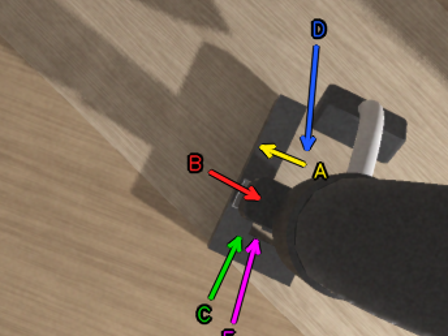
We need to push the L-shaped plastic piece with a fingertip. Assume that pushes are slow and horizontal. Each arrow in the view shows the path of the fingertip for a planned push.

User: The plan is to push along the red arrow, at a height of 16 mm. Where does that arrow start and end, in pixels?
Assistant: From [210, 172] to [257, 197]

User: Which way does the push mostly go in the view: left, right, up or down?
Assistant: right

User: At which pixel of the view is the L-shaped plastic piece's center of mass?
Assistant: [258, 198]

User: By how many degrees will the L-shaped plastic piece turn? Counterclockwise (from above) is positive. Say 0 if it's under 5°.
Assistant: 0
